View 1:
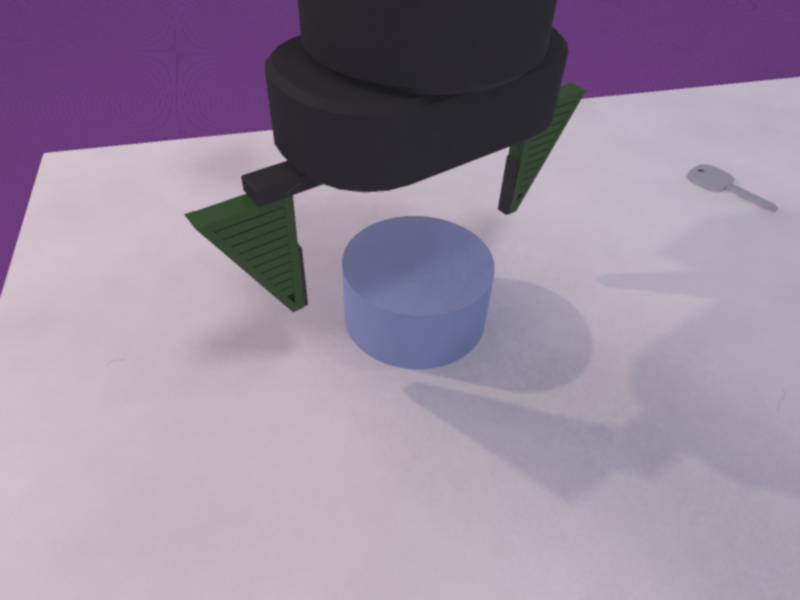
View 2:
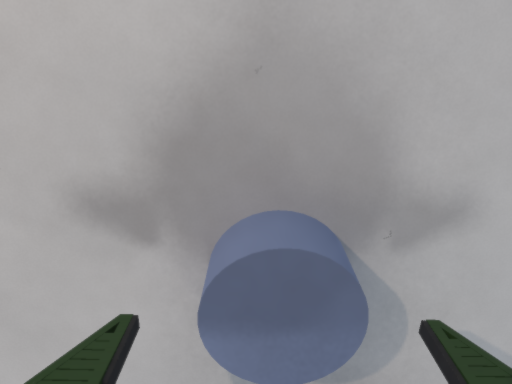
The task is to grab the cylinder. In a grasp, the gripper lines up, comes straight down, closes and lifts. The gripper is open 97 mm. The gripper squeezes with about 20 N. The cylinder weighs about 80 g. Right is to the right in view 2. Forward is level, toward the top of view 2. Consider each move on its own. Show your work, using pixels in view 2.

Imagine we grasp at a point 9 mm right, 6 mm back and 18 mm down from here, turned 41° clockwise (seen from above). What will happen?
Open fingertips: (205, 228) and (377, 365)
Their height above the table: 16 mm
Way in: clear.
The fingers overlap it by 15 mm from their tips.
Width at the pads: 60 mm
Once gripped, the pads press on it head-on.
Weight: about 80 g
Center of mass: (280, 296), 3 mm horizontally from the middle of where it's gripped
The pads can hold that.
Answer: It's held firmly, and lifts cleanly.

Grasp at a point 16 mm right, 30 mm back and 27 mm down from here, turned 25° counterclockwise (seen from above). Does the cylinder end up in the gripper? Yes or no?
Open fingertips: (213, 367) and (417, 299)
Their height above the table: 7 mm
Way in: clear.
The fingers overlap it by 24 mm from their tips.
They meet a corner or a slope.
That's too steep for friction to hold.
Answer: No

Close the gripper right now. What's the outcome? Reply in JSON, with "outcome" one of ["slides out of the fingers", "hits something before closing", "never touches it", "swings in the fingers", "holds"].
Open fingertips: (139, 320) and (419, 325)
Their height above the table: 34 mm
Way in: clear.
Between the pads: nothing. They close 3 mm short of it.
Answer: {"outcome": "never touches it"}
